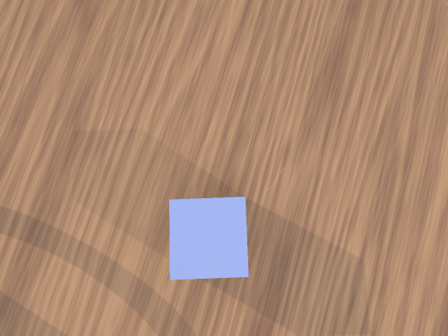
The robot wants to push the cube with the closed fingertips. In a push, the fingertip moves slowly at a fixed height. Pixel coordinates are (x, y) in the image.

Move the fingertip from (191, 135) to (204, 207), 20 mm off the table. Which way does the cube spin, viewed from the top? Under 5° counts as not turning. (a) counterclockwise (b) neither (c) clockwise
b
